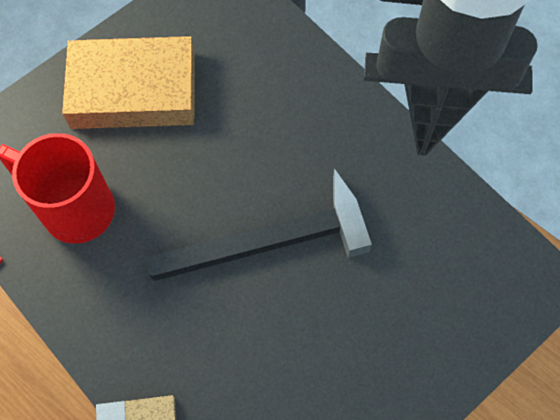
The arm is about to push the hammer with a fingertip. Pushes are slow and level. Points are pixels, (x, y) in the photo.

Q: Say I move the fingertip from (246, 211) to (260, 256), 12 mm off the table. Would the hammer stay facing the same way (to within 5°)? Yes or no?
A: No
